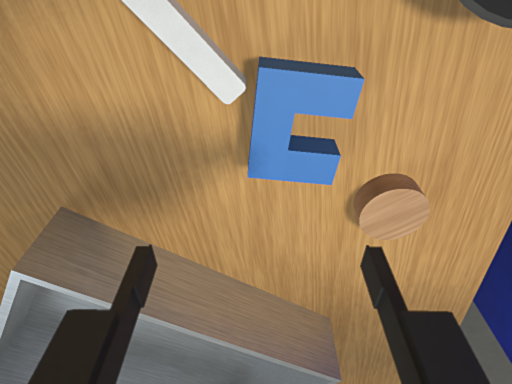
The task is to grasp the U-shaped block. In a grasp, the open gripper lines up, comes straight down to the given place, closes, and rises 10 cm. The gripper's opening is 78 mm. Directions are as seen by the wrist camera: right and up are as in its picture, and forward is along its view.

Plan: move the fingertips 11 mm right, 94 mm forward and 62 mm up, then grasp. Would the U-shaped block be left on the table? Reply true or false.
false

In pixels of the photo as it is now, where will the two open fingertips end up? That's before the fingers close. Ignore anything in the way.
[215, 135] and [331, 135]

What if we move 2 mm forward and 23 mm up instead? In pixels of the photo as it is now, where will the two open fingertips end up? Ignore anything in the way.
[156, 193] and [361, 194]

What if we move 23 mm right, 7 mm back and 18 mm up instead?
[212, 208] and [434, 208]

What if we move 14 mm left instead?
[117, 255] and [325, 256]

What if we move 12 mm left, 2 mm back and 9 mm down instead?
[121, 279] and [332, 280]

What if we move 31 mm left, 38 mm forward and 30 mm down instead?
[117, 299] and [274, 300]

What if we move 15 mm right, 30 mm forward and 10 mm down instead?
[206, 262] and [372, 263]

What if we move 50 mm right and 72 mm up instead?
[288, 62] and [497, 62]

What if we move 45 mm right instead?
[274, 254] and [483, 255]
